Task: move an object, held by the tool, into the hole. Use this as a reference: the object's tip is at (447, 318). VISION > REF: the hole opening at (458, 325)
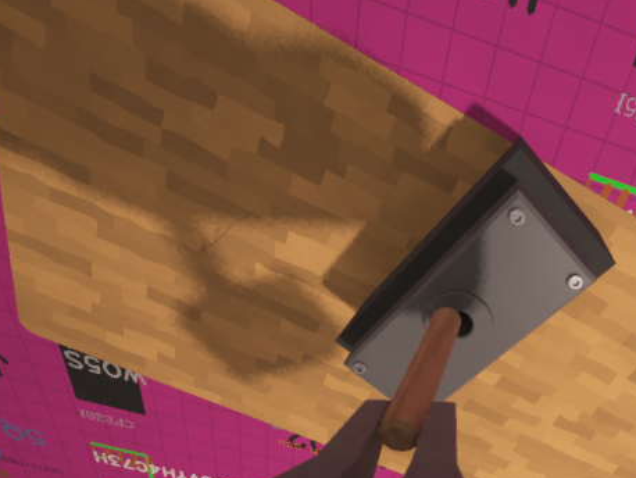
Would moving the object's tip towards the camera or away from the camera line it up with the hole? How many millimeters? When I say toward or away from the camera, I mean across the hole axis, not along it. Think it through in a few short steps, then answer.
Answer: Tip at (447, 318), hole at (458, 325)
Gap along the axis ≈ 4.0 mm
Pushed straight in, it lands at (449, 313)
Its miss has a component of 8.3 px towards the camera
Scale that way ≈ 2.46 px/mm
Offset = 8.3 / 2.46 = 3.4 mm
Answer: Away, 3.4 mm
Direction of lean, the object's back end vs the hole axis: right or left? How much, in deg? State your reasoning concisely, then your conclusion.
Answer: Tip at (447, 318)
50 mm back along its center line: (410, 407)
If it were straight, that would be at (418, 408)
The difference has a component of 8.4 px left
At about 4.03 px/mm, that's 8.4 / 4.03 = 2.1 mm
Its back end leans asin(2.1 / 50) = 2° that way, so its tip points right
Answer: Left, 2 degrees
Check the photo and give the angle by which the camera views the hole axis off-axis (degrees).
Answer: 29 degrees
